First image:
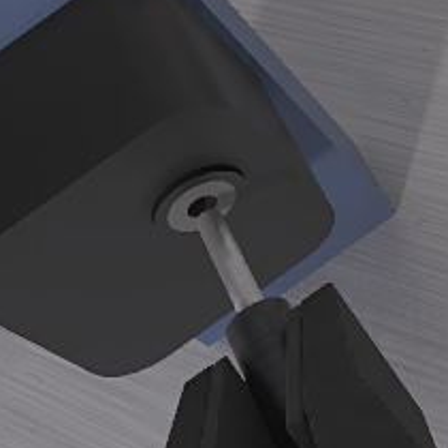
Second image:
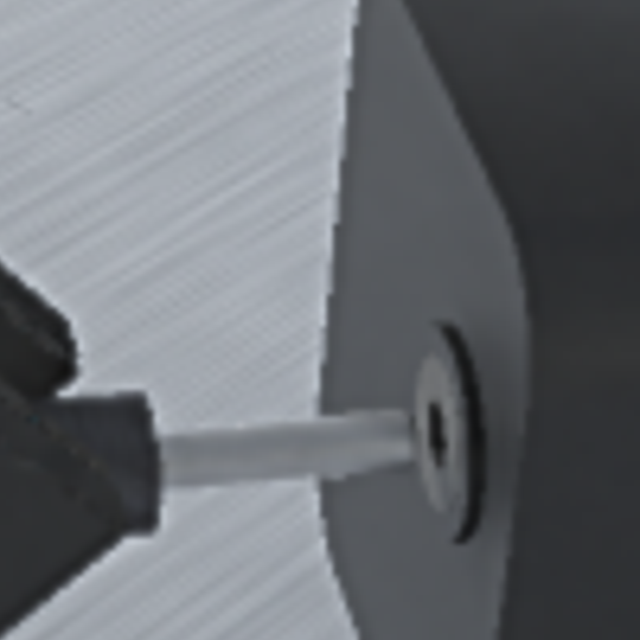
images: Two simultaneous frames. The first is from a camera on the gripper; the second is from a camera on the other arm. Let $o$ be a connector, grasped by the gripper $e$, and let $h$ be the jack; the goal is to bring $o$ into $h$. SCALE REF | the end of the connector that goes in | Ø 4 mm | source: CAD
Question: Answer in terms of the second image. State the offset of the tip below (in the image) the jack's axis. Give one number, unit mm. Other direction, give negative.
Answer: 0
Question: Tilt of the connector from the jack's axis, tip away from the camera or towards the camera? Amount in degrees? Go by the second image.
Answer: 0°
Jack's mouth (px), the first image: (202, 206)
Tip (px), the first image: (207, 215)
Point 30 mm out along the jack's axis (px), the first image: (287, 389)
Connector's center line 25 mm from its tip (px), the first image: (279, 365)
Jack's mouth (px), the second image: (437, 434)
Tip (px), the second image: (414, 438)
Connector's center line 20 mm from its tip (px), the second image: (116, 465)
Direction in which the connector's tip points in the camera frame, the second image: [0.94, -0.08, 0.33]
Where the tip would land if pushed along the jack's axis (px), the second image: (438, 436)
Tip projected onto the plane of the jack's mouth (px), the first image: (202, 206)
